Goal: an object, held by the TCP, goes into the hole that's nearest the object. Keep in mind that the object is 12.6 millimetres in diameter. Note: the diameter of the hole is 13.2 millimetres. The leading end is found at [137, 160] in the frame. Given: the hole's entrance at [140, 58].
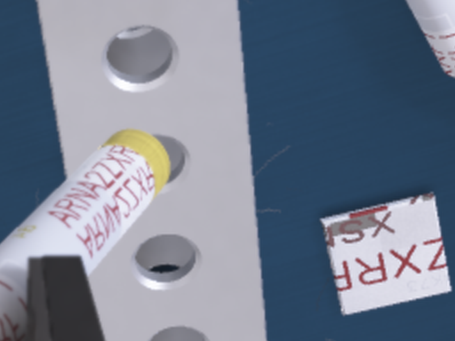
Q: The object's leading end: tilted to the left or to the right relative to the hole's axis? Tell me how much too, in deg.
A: 23.5 degrees right
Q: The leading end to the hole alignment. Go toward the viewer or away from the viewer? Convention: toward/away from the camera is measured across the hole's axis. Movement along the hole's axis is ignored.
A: Away
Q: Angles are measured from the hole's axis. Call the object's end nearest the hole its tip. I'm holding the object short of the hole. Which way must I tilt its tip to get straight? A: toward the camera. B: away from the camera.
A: A
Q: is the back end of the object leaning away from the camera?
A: no
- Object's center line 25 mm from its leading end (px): [84, 217]
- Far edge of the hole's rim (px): [145, 86]
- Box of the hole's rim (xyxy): [106, 30, 173, 86]
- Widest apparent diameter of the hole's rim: 67 px
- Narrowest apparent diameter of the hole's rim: 56 px
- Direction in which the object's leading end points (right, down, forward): [0.45, -0.24, 0.86]
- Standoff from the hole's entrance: 34.1 mm
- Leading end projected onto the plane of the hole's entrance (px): [117, 58]
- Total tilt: 29.3 degrees
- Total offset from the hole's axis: 4.4 mm
